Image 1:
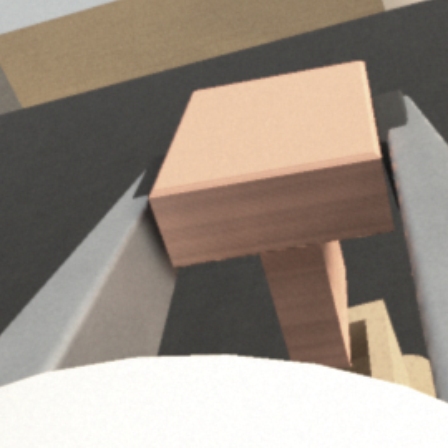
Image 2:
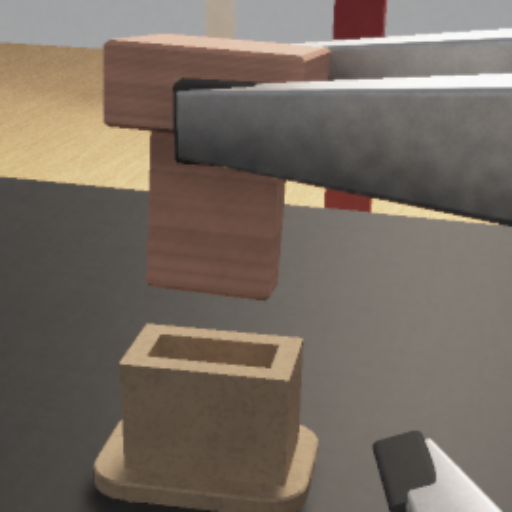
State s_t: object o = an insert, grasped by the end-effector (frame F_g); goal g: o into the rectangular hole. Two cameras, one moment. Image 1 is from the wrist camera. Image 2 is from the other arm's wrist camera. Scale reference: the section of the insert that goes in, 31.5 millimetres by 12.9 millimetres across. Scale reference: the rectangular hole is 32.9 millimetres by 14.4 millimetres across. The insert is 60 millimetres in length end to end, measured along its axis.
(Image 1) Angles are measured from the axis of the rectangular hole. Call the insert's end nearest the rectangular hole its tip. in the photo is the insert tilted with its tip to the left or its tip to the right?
left

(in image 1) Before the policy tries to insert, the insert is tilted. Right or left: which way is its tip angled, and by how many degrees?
Left, 5 degrees

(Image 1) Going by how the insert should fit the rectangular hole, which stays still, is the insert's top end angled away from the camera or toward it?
The top end is angled 3 degrees toward the camera.

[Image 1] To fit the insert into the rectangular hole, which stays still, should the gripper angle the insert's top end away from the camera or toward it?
Angle the top end 3 degrees away from the camera.

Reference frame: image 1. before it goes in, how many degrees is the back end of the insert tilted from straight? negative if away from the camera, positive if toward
+3°
